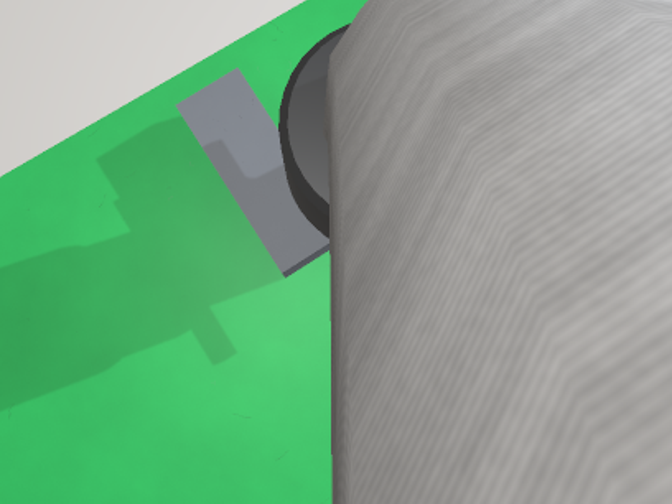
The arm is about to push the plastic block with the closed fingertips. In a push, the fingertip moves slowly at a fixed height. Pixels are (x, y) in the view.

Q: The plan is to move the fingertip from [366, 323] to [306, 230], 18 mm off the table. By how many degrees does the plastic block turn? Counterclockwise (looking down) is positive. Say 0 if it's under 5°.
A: 0
